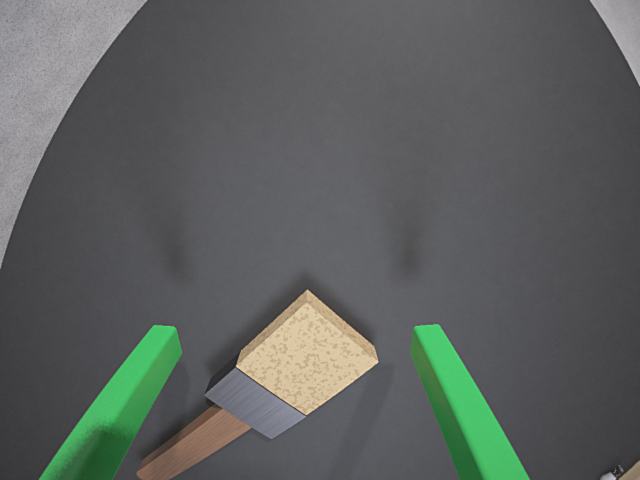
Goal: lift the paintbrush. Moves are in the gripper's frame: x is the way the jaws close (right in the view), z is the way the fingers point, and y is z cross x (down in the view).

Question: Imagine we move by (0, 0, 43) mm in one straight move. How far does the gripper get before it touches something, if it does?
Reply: About 27 mm

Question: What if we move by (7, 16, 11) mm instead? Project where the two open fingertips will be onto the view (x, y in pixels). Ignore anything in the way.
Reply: (211, 358) and (416, 356)

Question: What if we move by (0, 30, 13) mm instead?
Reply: (203, 380) and (395, 381)

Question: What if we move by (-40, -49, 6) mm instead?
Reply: (80, 214) and (297, 205)
